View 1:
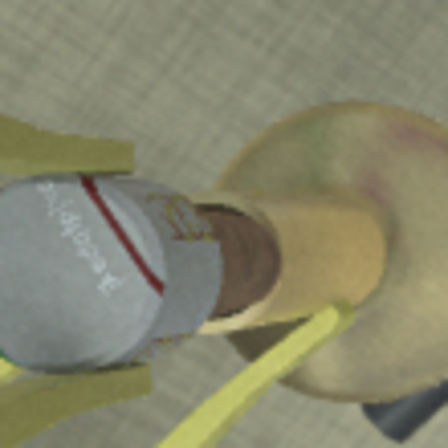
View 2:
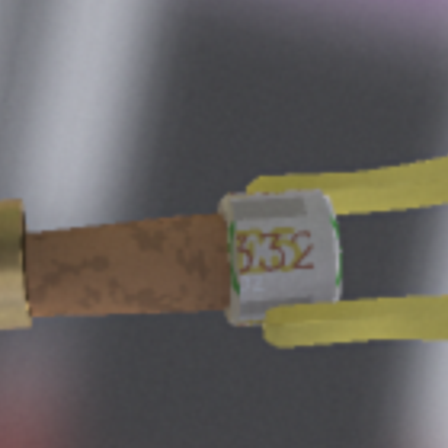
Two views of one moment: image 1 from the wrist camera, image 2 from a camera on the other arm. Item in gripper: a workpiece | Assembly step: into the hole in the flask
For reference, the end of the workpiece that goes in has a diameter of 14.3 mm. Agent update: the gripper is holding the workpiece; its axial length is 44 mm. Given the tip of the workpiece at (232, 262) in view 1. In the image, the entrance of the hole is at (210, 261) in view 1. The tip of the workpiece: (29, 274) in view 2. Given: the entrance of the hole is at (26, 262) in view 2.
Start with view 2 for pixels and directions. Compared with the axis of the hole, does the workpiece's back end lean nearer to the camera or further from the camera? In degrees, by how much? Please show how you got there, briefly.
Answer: If it were straight, the workpiece would be seen about 87° from end-on
It's seen about 87° from end-on
Its back end leans 87 - 87 = 0°
Final answer: 0°
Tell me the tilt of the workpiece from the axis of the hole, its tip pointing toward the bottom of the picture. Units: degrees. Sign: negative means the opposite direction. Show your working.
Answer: Tip at (29, 274)
30 mm back along its center line: (238, 260)
If it were straight, that would be at (238, 260)
The difference has a component of 0.1 px toward the top of the picture
At about 6.63 px/mm, that's 0.1 / 6.63 = 0.0 mm
Its back end leans asin(0.0 / 30) = 0° that way
Final answer: 0
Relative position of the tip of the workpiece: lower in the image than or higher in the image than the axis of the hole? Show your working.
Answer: Tip at (29, 274), hole at (26, 262)
Gap along the axis ≈ 0.2 mm
Pushed straight in, it lands at (27, 274)
Its miss has a component of 12.0 px toward the bottom of the picture
Scale that way ≈ 7.01 px/mm
Offset = 12.0 / 7.01 = 1.7 mm
Final answer: lower
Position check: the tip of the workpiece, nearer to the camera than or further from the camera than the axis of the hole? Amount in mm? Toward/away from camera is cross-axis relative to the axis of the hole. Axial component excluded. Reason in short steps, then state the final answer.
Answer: View 2: tip at (29, 274), hole at (26, 262)
View 1: tip at (232, 262), hole at (210, 261)
Let g be the gap along the axis, d the offset away from view 2's camera, and s the offset downward in view 2
s ≈ 1.7 mm
In view 2 it looks 0.3 mm out along the axis: 1.0 g + 0.06 d = 0.3
In view 1 it looks -2.6 mm out along the axis: 0.37 g - 0.79 d - 0.49 s = -2.6
Solving: g = 0.2 mm, d = 2.3 mm
Final answer: further, 2.3 mm
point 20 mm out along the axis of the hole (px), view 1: (137, 266)
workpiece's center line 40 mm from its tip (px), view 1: (74, 272)
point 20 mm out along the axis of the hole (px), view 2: (170, 253)
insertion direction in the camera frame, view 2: [-0.96, 0.07, -0.27]
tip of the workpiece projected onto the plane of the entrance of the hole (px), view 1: (233, 262)
